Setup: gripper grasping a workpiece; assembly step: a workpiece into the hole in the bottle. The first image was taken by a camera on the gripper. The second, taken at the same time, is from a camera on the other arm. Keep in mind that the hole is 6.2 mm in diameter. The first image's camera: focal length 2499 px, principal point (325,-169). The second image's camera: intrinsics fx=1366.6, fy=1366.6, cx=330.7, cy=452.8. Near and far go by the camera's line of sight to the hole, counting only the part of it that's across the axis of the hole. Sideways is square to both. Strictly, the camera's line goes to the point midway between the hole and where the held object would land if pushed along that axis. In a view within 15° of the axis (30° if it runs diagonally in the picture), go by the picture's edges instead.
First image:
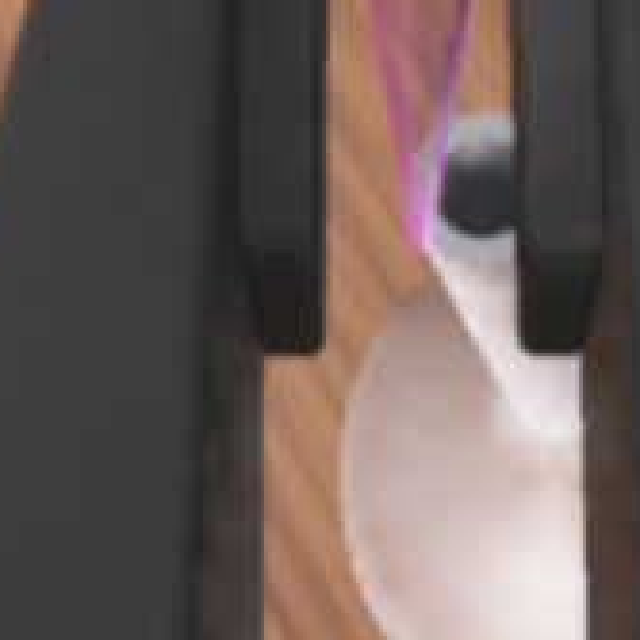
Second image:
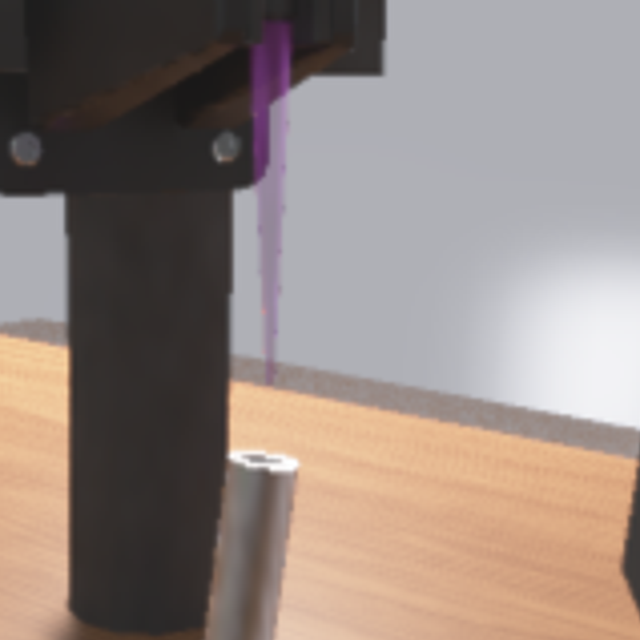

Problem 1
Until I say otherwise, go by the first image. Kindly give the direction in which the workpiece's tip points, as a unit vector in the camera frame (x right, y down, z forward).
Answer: [0.04, 0.45, 0.89]

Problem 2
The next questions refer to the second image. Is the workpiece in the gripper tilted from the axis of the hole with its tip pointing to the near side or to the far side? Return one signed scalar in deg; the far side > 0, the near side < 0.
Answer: 5

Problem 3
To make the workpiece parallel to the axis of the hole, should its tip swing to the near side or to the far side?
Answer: near side

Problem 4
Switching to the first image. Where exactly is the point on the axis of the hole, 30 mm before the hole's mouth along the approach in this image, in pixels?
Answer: (402,0)

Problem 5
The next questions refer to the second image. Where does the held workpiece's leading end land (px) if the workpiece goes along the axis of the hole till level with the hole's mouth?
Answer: (261,450)

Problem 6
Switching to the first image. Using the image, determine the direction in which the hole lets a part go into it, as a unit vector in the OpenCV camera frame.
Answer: [0.19, 0.43, 0.88]

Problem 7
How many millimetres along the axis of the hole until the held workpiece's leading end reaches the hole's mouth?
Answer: 9 mm

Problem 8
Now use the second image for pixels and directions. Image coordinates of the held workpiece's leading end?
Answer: (270,383)

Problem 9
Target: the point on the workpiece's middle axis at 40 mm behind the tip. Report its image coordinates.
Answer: (270,75)

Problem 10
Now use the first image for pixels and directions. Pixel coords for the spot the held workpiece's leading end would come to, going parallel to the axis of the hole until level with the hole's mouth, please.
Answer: (445,287)

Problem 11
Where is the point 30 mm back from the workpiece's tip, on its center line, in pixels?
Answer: (418,37)

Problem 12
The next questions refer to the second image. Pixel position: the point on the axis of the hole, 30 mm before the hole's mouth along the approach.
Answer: (294,231)

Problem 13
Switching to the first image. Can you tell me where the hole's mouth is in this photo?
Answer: (484,188)

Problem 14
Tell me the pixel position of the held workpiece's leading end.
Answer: (420,242)

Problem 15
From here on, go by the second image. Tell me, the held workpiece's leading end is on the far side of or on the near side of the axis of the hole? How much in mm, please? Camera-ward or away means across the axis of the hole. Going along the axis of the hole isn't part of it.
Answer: far side, 6 mm

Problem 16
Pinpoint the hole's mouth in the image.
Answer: (263,460)
